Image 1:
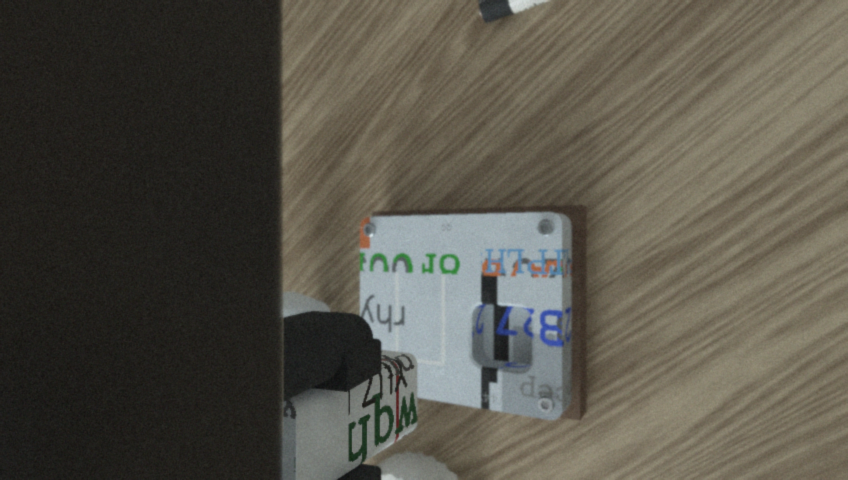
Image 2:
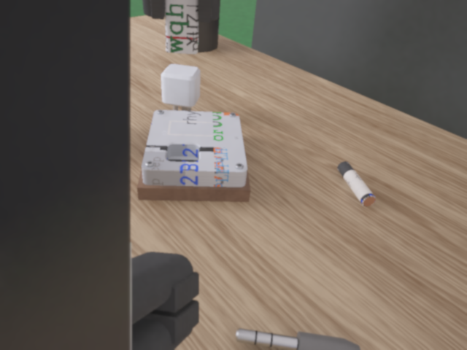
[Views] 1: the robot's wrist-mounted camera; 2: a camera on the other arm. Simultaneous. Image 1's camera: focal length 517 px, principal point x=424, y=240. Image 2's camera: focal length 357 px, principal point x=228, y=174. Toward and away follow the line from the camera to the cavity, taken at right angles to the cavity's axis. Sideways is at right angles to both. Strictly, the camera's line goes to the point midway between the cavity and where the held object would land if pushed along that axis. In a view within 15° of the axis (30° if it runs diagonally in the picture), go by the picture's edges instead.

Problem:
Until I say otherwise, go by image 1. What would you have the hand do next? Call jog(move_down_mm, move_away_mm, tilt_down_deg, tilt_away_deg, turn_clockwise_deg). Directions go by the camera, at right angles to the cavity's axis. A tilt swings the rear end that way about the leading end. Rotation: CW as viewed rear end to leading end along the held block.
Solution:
jog(0.7, -1.5, 0, 0, 0)
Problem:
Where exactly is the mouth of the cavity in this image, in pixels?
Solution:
x=500, y=337
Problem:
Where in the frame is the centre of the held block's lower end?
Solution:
x=384, y=387
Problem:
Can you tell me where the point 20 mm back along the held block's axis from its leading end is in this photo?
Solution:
x=331, y=411
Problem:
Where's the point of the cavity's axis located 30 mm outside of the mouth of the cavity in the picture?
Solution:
x=466, y=352
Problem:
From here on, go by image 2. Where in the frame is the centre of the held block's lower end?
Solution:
x=182, y=48
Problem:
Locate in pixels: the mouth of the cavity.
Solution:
x=183, y=151
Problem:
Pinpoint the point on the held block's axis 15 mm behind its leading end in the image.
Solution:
x=182, y=22
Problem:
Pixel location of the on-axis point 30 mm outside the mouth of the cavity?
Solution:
x=182, y=115
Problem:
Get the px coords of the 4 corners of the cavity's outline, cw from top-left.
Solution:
x=168, y=142, x=199, y=143, x=198, y=161, x=165, y=160
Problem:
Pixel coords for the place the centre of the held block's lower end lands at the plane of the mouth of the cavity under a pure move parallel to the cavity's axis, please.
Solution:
x=183, y=150
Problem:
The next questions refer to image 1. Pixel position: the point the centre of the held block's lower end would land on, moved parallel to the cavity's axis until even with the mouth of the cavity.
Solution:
x=495, y=337
